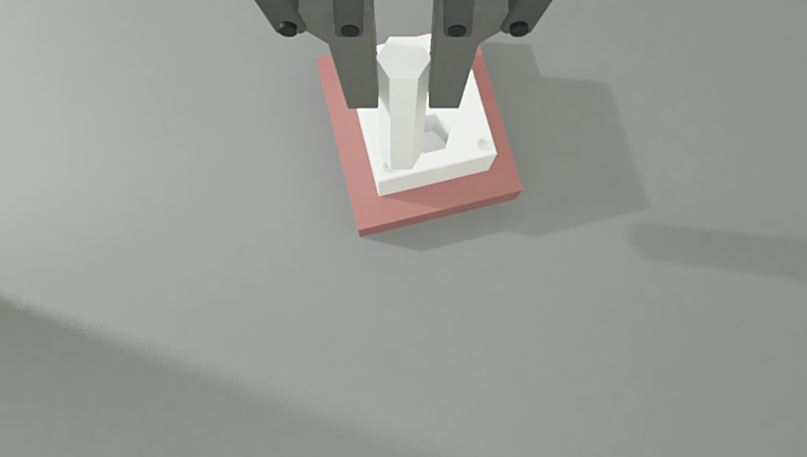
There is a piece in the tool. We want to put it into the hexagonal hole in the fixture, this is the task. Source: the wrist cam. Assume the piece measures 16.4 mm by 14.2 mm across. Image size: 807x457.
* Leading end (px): (401, 153)
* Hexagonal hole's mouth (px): (430, 133)
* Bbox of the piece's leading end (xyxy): [381, 137, 420, 170]
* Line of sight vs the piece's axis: 26 degrees
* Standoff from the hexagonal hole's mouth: 19.7 mm
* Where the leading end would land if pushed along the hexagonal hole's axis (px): (400, 168)
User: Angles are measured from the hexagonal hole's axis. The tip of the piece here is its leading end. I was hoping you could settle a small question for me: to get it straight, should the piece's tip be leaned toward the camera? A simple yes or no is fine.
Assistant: No
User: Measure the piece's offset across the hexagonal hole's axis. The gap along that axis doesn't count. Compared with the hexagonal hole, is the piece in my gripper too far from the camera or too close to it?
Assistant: It's too close to the camera.
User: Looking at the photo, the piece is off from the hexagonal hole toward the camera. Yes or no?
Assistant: Yes
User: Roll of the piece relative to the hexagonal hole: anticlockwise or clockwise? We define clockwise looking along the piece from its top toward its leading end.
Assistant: Clockwise
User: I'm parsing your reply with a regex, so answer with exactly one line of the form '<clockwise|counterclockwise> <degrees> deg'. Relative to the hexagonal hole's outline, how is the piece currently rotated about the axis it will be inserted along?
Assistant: clockwise 14 deg
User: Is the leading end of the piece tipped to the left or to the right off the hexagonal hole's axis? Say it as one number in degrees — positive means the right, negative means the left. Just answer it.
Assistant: +1
